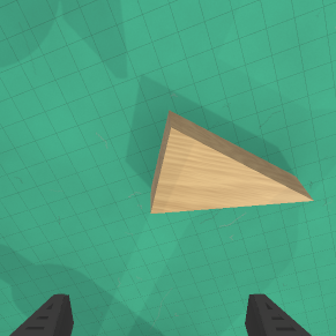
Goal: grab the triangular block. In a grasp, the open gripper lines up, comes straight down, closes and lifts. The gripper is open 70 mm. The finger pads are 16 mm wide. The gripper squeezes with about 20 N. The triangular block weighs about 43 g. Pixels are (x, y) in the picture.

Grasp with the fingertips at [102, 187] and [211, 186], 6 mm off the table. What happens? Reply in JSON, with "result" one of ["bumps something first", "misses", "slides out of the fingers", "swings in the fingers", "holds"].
{"result": "bumps something first"}
